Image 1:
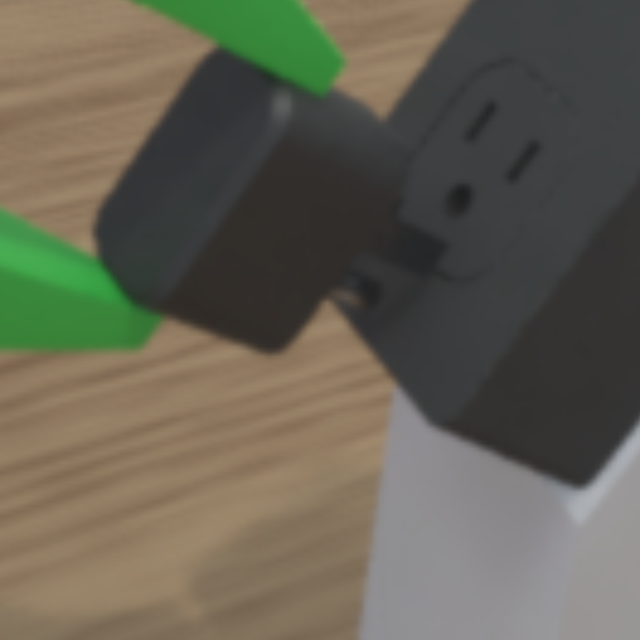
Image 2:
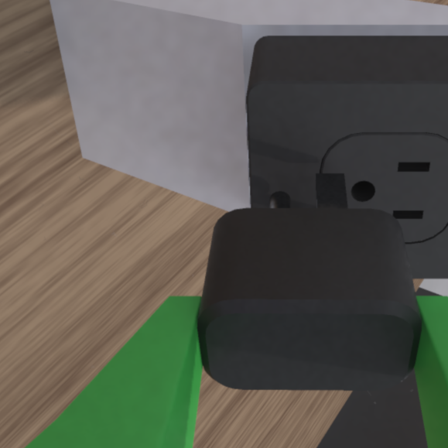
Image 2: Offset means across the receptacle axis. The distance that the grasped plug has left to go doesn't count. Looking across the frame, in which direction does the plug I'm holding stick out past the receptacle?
To the left.

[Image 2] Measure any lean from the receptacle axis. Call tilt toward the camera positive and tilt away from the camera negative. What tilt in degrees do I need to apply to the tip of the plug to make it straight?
-5°

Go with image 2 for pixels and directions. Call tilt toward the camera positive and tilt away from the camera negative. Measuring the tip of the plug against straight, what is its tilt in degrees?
+5°
